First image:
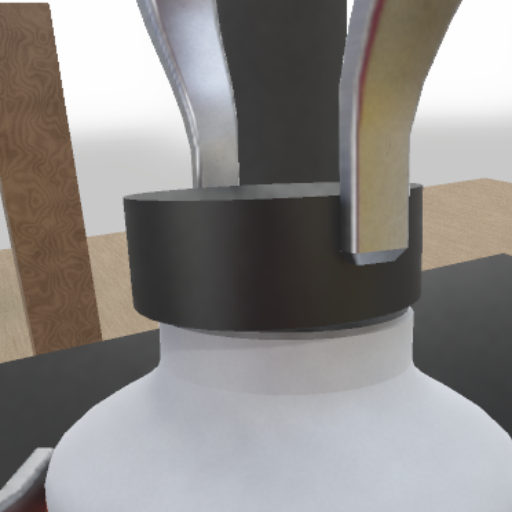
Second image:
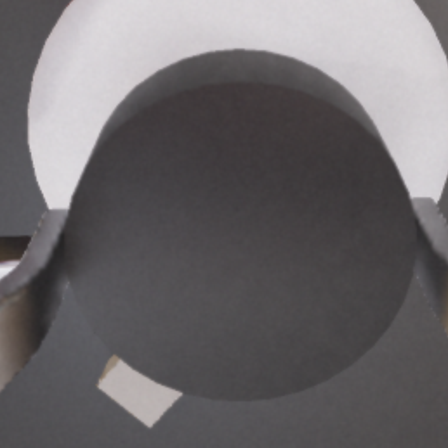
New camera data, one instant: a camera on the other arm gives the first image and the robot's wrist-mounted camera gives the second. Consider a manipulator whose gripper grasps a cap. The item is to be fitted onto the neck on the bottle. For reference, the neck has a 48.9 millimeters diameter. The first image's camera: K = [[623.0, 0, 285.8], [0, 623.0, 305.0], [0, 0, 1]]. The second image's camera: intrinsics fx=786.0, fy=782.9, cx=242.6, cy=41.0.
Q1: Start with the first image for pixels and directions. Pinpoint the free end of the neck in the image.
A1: [286, 302]
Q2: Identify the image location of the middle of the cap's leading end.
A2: [277, 293]
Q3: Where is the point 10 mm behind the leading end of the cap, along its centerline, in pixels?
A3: [275, 241]
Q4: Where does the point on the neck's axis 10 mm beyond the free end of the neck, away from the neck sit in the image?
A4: [286, 251]
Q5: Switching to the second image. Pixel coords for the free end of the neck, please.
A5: [246, 201]
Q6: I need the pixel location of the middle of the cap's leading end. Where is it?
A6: [239, 195]
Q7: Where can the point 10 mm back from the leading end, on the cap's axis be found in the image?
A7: [240, 221]
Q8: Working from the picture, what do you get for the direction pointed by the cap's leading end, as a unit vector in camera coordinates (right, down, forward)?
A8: [-0.02, -0.24, 0.97]
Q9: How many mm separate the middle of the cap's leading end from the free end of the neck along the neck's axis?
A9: 2.2 mm
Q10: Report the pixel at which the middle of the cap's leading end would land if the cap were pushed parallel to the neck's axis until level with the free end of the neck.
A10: [239, 189]
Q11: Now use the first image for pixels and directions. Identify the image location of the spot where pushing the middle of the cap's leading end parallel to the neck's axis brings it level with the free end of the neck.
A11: [277, 305]
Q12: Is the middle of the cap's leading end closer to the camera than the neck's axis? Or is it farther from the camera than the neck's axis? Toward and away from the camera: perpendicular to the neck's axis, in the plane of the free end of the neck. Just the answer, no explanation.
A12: Closer
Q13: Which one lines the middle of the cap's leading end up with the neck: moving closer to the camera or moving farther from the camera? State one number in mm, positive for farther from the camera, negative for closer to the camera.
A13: +2.3
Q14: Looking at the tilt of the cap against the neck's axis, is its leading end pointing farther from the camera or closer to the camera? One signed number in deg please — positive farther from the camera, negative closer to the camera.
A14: +1
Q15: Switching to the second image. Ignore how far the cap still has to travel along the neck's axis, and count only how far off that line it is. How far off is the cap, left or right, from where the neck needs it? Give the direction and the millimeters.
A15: 1.2 mm left
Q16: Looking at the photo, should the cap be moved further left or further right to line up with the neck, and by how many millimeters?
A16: Further right, 1.2 mm
